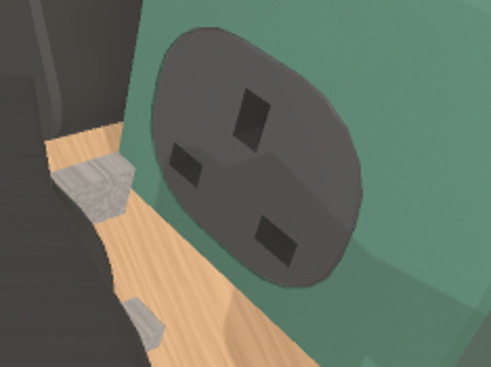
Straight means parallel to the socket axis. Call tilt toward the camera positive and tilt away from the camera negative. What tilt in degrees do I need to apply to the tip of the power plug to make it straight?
+2.5°
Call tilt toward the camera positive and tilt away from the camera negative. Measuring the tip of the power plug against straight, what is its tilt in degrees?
-2.5°
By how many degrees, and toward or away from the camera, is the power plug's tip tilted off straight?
2.5 degrees, away from the camera.
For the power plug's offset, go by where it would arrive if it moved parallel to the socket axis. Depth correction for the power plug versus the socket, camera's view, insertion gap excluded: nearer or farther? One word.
farther
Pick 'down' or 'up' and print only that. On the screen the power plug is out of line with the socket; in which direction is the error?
down
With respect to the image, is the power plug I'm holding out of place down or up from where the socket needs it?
down
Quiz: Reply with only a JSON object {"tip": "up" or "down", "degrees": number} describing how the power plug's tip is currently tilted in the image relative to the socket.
{"tip": "down", "degrees": 1.7}
